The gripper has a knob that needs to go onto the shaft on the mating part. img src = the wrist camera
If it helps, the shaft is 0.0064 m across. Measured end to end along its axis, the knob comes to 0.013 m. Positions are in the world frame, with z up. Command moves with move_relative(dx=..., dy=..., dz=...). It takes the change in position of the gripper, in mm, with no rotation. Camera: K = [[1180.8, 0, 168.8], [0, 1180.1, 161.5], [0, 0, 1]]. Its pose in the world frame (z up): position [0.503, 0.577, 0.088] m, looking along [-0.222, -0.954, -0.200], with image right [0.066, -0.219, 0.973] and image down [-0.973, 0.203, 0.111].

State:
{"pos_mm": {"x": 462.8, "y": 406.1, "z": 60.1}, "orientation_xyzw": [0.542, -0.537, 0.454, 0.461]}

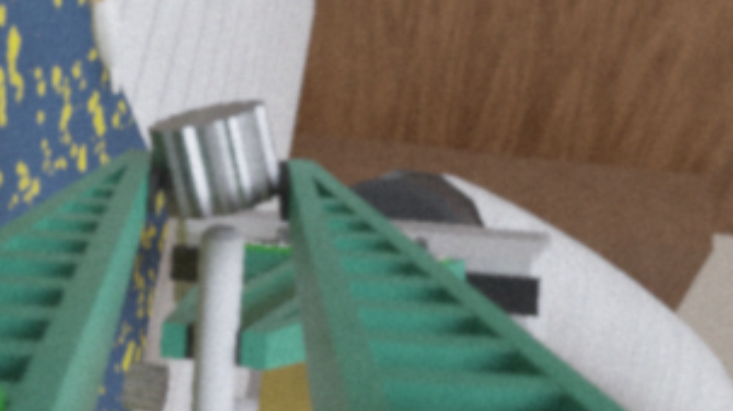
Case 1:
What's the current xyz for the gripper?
{"x": 462.8, "y": 406.1, "z": 60.1}
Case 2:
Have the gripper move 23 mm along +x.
move_relative(dx=23.0, dy=0.0, dz=0.0)
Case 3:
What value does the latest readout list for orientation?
[0.542, -0.537, 0.454, 0.461]
